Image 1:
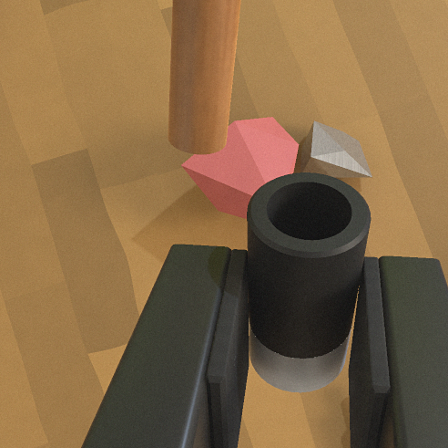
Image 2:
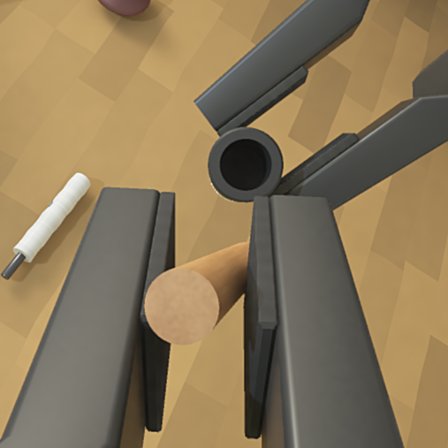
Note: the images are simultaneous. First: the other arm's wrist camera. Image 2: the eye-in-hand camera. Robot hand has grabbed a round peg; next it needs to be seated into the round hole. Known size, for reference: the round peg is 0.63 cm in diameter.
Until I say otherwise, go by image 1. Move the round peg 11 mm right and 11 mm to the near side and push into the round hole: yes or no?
No. Swing the round peg's rear end 7° left and 6° to the near side, pivoting on its tip. Then make that move, and slide it straight in.
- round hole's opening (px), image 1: (309, 209)
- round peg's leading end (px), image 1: (197, 138)
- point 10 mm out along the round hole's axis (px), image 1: (316, 124)
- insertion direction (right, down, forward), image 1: [-0.04, 0.68, 0.73]
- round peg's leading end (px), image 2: (245, 261)
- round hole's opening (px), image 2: (245, 164)
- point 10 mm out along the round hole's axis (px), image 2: (249, 160)
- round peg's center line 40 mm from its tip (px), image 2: (200, 293)
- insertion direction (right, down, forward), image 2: [0.05, 0.01, 1.00]
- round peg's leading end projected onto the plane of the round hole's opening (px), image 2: (245, 261)
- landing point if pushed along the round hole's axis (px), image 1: (197, 143)
